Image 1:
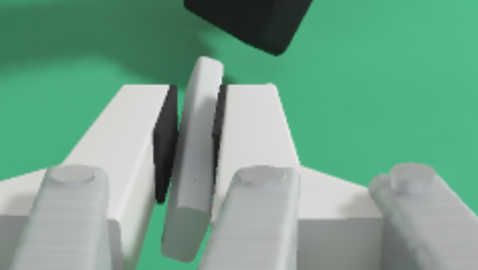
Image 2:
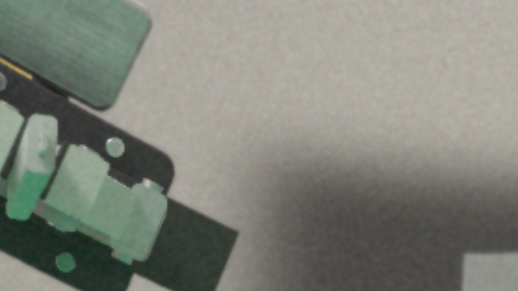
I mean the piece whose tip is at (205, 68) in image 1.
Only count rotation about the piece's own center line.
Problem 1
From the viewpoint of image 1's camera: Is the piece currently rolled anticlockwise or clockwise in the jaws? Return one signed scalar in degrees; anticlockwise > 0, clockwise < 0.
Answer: -21
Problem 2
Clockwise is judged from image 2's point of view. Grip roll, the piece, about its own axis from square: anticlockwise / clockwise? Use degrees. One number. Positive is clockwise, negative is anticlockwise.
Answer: -21
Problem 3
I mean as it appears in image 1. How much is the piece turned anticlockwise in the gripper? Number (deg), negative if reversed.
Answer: -21
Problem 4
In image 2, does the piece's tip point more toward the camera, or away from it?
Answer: Toward
